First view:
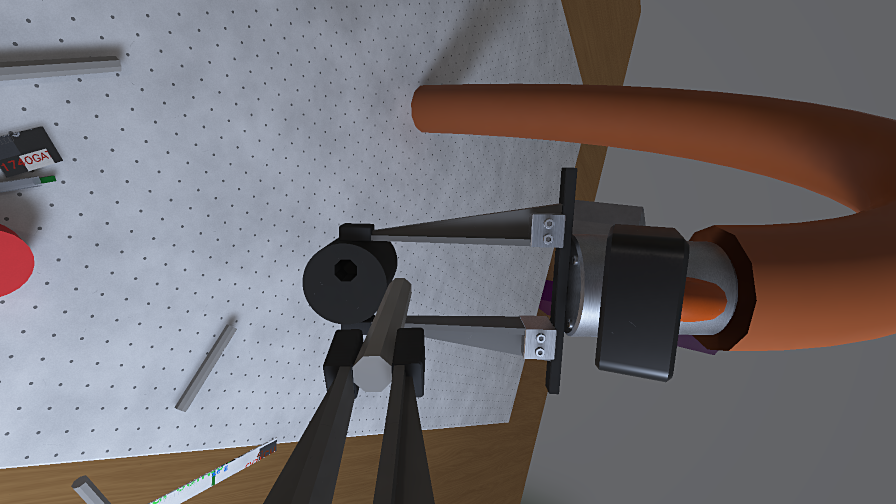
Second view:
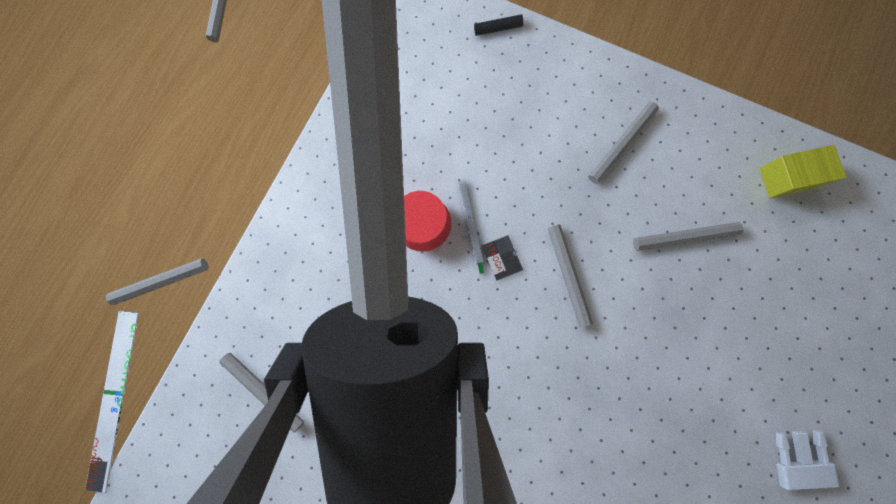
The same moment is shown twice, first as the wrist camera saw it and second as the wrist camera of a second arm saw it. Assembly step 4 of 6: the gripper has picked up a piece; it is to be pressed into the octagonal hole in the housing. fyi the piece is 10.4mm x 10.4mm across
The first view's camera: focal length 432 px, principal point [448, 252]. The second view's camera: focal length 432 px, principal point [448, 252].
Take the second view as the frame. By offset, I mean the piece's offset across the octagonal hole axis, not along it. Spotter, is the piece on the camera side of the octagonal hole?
Yes

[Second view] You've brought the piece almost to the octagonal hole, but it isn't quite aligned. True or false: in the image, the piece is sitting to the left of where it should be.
True

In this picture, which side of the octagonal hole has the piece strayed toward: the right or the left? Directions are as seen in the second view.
It has strayed toward the left.

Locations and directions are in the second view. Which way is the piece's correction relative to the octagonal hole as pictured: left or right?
Right
